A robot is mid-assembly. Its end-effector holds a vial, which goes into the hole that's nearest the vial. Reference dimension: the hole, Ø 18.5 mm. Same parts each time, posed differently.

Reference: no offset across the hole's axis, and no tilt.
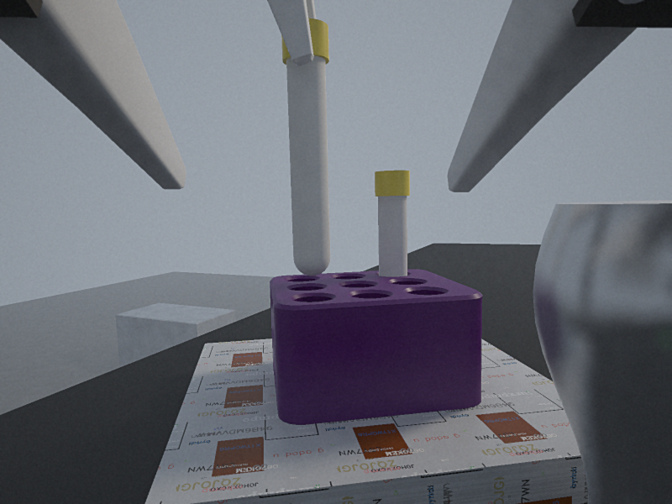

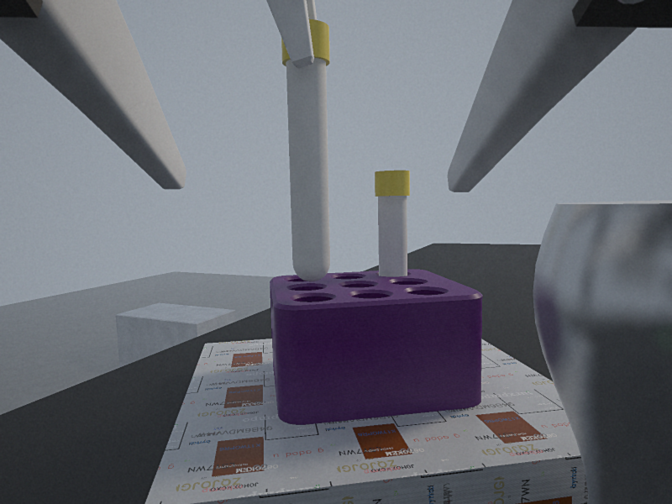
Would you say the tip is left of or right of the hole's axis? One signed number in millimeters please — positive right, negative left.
0
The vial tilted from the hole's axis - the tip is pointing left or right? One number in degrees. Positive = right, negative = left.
0
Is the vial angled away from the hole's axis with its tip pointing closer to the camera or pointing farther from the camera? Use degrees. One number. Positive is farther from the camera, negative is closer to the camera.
1
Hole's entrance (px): (313, 297)

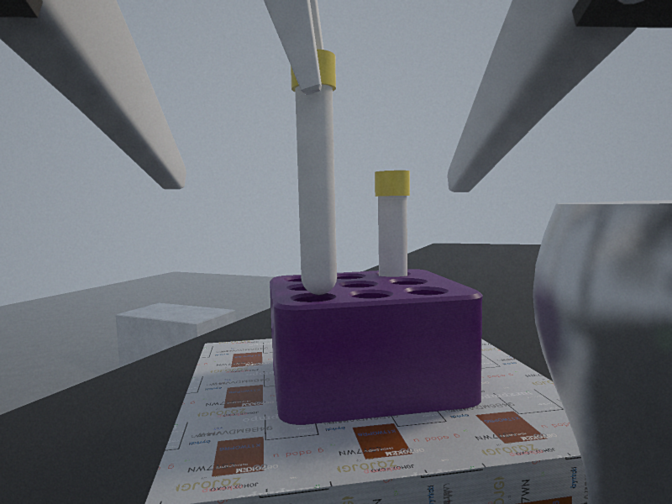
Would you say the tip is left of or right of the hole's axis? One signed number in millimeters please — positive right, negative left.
3
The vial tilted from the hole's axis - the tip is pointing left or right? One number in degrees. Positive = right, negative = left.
0
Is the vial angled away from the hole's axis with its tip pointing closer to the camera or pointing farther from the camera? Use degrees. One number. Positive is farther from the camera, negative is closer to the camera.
-1
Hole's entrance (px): (313, 297)

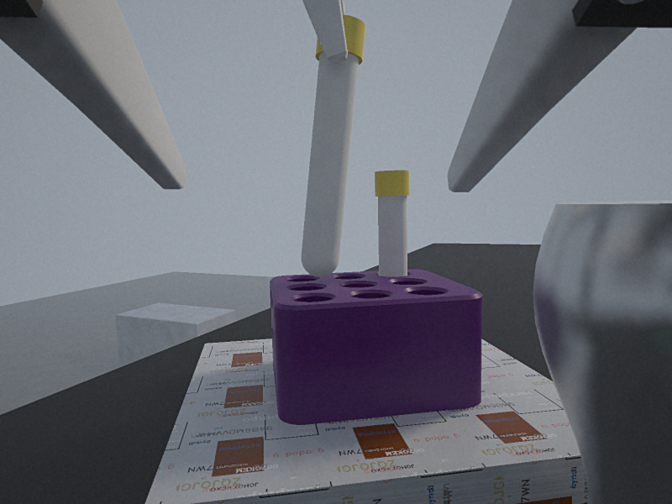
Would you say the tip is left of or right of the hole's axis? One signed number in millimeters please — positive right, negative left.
3
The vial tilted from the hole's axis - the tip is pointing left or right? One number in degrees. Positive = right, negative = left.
-7
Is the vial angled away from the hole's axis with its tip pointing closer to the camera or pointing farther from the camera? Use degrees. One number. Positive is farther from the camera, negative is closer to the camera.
-3
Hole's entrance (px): (313, 297)

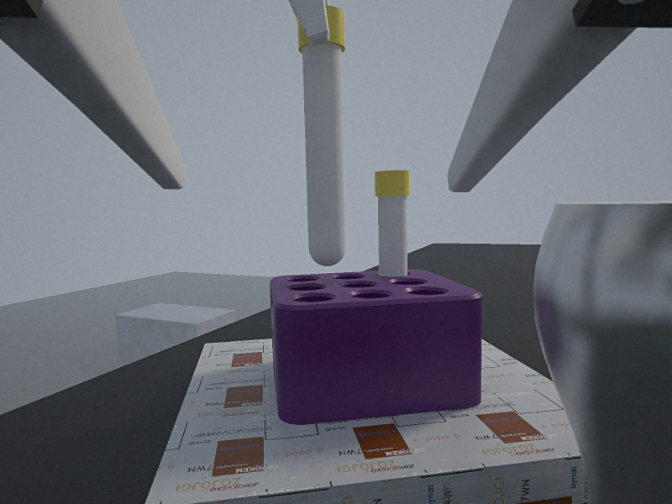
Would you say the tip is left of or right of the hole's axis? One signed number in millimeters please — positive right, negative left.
7
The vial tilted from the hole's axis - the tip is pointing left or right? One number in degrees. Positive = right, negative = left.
0
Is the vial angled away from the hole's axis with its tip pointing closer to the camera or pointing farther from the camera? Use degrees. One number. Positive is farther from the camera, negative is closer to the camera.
0
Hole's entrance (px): (313, 297)

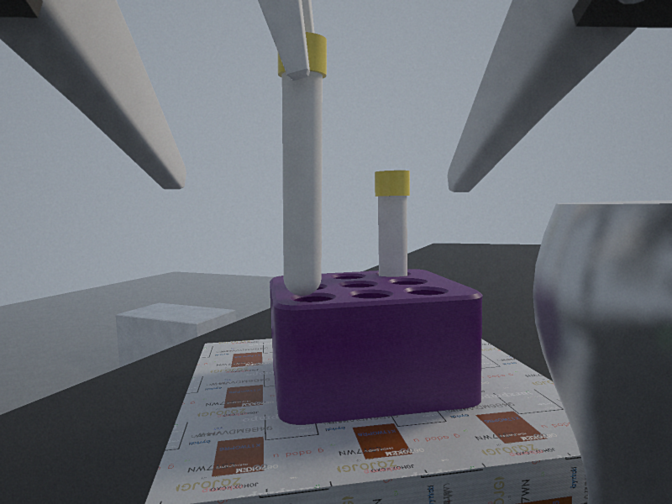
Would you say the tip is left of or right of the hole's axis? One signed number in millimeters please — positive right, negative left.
-5
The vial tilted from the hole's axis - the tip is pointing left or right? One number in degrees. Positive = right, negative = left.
-2
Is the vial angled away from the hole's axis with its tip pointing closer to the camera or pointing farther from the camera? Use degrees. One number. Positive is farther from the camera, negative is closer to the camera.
2
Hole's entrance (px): (313, 297)

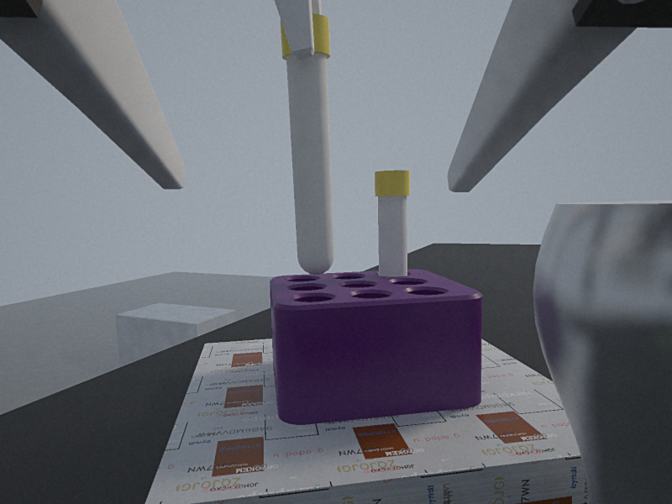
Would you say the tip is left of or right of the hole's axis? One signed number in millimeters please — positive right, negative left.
2
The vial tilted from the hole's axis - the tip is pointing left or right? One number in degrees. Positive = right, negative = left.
1
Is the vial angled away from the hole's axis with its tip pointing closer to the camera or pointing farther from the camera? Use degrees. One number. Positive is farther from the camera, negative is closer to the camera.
5
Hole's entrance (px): (313, 297)

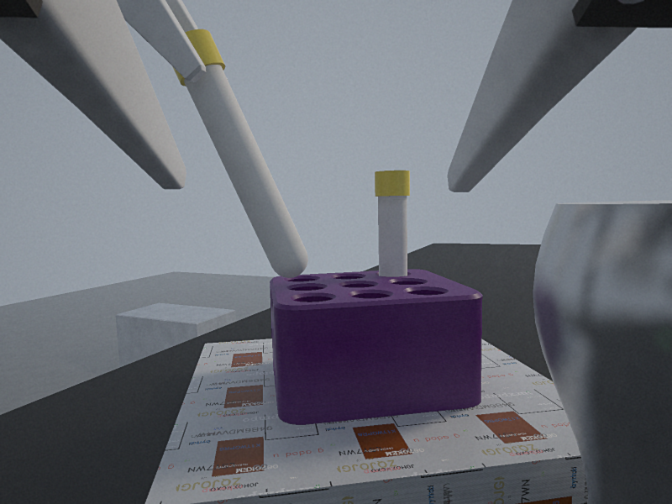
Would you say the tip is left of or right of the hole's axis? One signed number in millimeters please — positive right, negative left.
-7
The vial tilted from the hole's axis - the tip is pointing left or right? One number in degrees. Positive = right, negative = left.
23
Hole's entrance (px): (313, 297)
